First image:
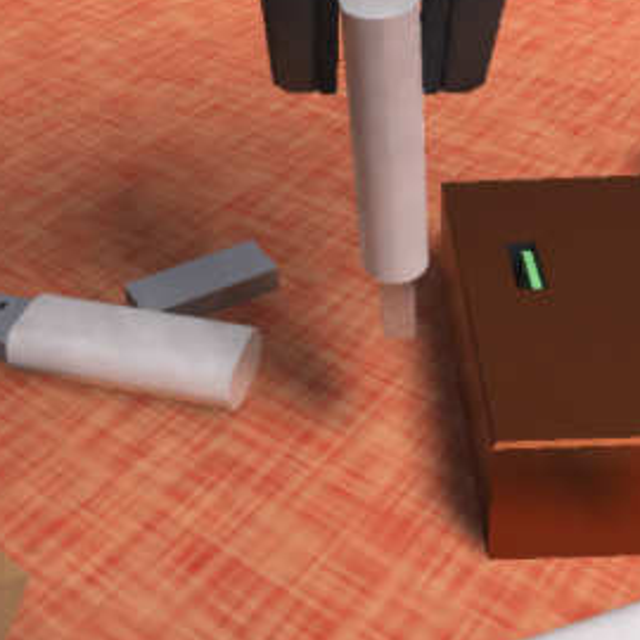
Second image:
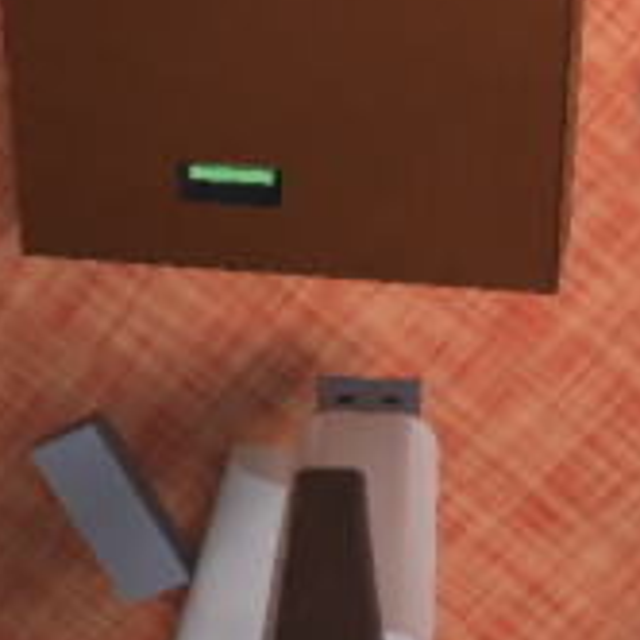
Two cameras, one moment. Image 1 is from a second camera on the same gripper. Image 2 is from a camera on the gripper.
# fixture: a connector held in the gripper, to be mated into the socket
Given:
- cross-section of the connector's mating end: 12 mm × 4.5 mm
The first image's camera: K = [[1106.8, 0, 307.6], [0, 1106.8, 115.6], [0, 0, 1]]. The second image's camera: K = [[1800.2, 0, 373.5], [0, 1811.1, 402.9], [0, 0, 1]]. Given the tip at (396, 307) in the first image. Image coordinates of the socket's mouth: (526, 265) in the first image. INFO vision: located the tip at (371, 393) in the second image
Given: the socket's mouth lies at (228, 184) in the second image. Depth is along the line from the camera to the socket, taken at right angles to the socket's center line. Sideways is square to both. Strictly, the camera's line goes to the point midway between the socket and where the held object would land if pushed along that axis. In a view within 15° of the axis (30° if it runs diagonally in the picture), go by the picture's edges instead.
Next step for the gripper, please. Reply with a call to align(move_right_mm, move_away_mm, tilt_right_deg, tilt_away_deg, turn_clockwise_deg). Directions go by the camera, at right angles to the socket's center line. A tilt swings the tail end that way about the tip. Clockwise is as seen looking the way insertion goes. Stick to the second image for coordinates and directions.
align(-26.0, -10.9, -8, 1, 0)
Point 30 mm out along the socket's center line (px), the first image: (536, 97)
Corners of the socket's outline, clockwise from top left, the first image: (505, 243), (534, 242), (549, 288), (517, 289)
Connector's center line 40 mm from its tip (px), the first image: (382, 74)
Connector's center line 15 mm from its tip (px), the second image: (364, 459)
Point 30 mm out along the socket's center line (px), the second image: (155, 281)
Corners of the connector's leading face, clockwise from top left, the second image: (319, 375), (423, 377), (422, 412), (319, 409)
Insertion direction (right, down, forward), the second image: [0.17, -0.43, 0.89]
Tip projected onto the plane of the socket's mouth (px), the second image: (381, 369)
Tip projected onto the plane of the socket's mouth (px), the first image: (397, 344)
